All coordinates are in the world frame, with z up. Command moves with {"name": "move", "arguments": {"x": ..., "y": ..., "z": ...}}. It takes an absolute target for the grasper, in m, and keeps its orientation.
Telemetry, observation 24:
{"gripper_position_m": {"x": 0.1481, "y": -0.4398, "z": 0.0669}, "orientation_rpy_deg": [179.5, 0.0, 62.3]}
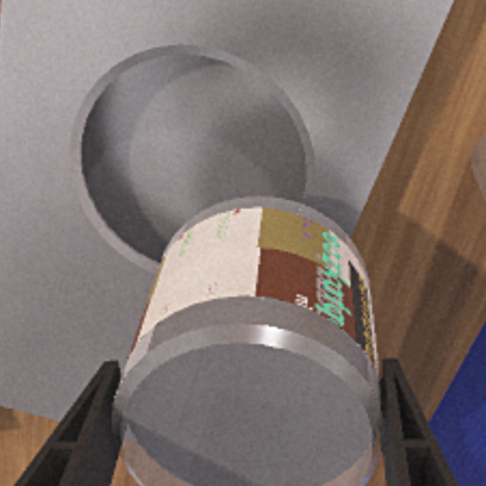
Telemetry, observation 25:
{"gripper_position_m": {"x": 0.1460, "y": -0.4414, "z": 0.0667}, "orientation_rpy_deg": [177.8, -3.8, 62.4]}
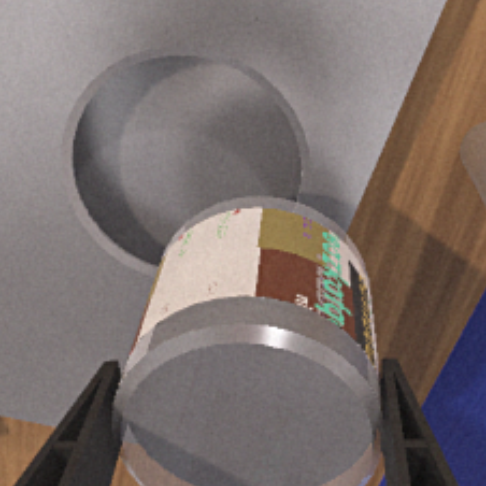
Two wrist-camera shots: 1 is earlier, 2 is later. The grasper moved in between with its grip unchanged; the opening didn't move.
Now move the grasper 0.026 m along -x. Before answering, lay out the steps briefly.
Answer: Now at {"x": 0.1460, "y": -0.4414, "z": 0.0667}
Move by {"x": -0.0260, "y": 0.0000, "z": 0.0000}
x: 0.1460 - 0.0260 = 0.1200
y: -0.4414 + 0.0000 = -0.4414
z: 0.0667 + 0.0000 = 0.0667
Final answer: {"name": "move", "arguments": {"x": 0.1200, "y": -0.4414, "z": 0.0667}}
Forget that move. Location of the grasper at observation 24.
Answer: {"x": 0.1481, "y": -0.4398, "z": 0.0669}
